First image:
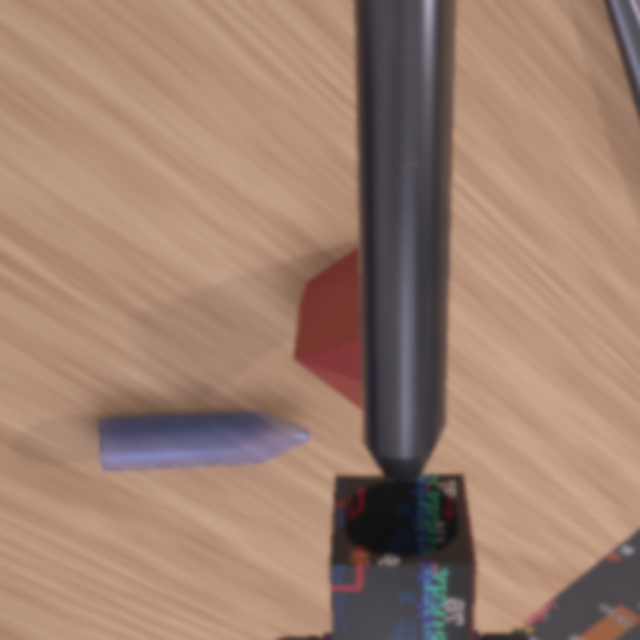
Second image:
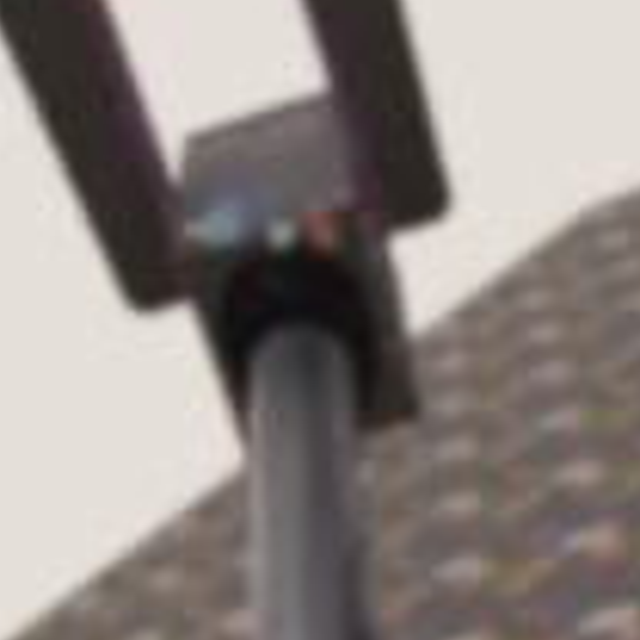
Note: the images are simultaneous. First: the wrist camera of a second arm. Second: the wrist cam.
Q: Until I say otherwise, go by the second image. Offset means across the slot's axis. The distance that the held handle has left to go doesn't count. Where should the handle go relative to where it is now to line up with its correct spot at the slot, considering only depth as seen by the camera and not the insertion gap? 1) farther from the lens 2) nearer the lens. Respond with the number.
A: 2
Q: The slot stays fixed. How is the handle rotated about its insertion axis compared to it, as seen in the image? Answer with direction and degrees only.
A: clockwise 17 degrees
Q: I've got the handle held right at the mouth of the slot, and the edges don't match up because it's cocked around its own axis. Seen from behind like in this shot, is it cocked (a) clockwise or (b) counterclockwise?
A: a
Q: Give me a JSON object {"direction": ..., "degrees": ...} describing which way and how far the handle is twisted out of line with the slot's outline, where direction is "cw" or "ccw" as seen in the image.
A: {"direction": "cw", "degrees": 17}
